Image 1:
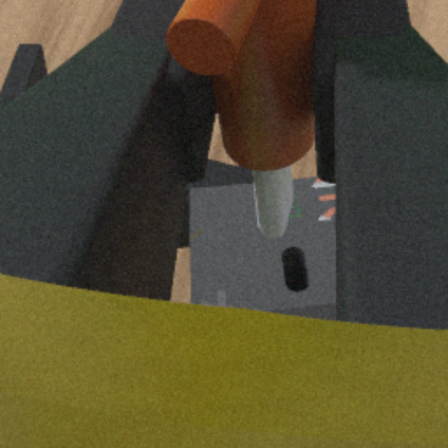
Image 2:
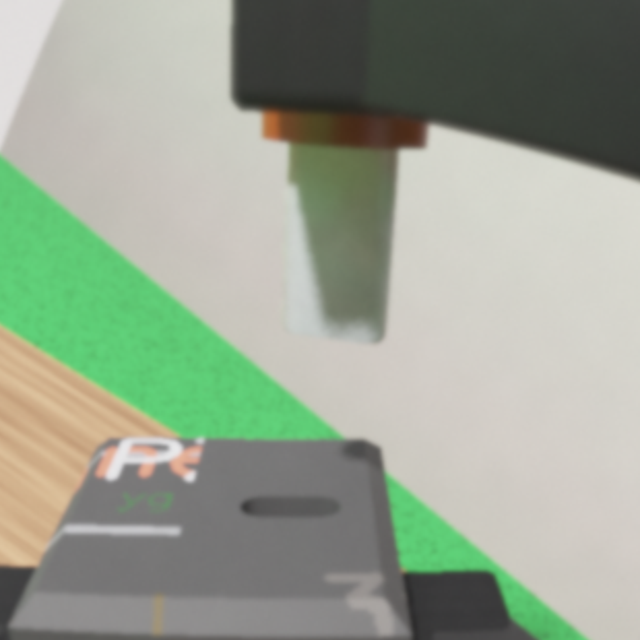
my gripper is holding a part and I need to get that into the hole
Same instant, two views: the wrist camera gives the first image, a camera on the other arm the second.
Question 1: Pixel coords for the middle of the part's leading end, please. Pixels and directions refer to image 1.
(277, 214)
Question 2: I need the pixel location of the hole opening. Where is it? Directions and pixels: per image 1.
(295, 268)
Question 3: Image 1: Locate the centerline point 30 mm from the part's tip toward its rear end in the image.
(259, 18)
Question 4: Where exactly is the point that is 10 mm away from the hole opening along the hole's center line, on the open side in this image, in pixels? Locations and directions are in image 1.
(290, 224)
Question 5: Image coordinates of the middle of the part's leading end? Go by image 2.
(333, 333)
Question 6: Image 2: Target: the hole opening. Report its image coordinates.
(290, 506)
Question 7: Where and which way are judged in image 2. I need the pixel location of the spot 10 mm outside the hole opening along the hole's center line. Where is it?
(289, 397)
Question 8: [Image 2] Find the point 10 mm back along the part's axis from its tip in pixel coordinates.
(340, 201)
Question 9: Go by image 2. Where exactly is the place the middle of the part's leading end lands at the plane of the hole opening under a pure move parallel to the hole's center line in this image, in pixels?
(331, 516)
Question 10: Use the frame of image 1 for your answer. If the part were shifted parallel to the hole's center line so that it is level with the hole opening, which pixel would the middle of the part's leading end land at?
(286, 288)
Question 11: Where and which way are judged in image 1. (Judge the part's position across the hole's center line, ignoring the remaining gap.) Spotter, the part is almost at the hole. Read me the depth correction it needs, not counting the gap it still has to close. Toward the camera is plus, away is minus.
-3.5 mm
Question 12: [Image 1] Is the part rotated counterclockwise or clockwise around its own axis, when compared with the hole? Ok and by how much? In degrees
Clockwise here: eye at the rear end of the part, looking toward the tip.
clockwise, 18°
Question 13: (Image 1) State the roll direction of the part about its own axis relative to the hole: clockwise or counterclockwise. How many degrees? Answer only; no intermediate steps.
clockwise, 18°
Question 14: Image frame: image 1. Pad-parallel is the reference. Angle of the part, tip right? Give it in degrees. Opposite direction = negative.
0
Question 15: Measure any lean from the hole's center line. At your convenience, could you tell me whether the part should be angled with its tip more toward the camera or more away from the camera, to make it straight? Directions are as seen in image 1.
Toward
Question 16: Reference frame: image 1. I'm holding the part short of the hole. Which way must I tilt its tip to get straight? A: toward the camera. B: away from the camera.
A
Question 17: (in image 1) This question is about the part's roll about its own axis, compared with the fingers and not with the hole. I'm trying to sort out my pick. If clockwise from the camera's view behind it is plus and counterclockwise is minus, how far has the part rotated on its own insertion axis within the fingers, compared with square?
9°
